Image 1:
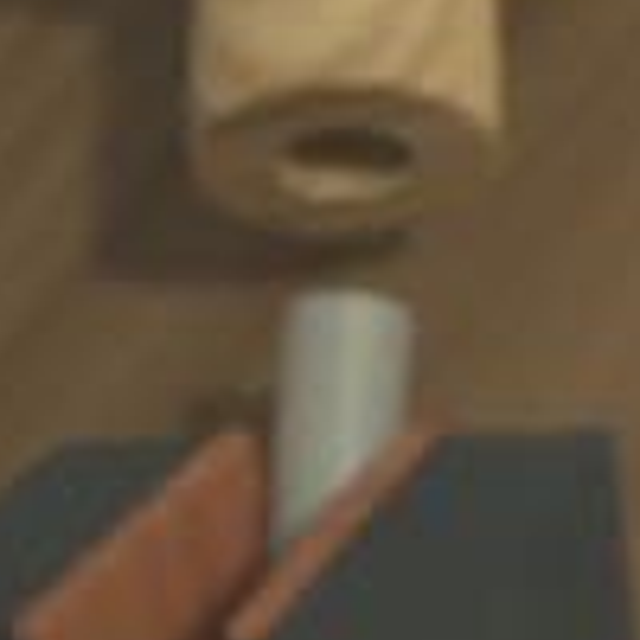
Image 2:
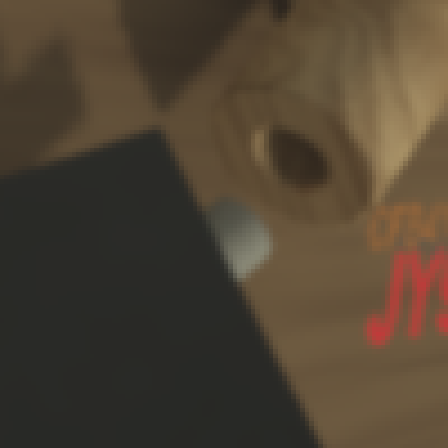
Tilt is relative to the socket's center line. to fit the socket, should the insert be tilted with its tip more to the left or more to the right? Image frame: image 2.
left
